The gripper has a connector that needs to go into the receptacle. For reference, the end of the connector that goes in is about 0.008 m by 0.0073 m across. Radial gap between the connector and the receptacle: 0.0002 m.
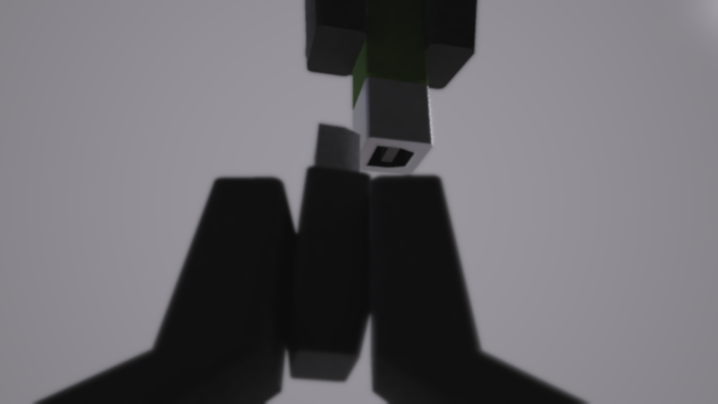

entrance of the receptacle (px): (390, 157)
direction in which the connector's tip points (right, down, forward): [0.01, -0.79, 0.61]
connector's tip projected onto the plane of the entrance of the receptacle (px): (336, 135)
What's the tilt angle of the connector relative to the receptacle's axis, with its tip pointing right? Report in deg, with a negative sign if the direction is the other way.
0.9
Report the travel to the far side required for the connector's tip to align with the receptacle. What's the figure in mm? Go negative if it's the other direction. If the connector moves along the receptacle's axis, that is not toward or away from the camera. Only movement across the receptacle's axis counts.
8.8
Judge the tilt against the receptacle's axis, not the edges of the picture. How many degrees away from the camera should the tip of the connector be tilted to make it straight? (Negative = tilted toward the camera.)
-15.3°
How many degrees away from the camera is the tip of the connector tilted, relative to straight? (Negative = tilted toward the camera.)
15.3°
